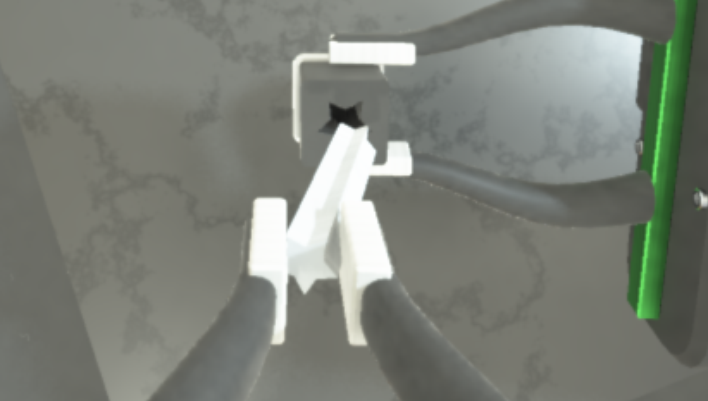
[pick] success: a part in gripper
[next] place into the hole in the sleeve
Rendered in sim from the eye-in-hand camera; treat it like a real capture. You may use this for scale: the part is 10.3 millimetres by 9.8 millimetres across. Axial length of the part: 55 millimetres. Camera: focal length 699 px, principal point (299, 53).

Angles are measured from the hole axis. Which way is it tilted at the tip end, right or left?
right
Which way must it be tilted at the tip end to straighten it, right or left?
left
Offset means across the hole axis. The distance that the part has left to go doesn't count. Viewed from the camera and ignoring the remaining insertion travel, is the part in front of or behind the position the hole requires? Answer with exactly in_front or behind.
behind
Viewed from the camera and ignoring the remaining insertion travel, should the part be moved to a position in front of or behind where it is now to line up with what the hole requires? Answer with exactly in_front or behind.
in_front
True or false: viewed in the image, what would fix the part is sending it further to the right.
False
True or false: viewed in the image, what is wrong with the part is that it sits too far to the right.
True
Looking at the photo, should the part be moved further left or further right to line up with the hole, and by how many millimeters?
Further left, 0.8 mm
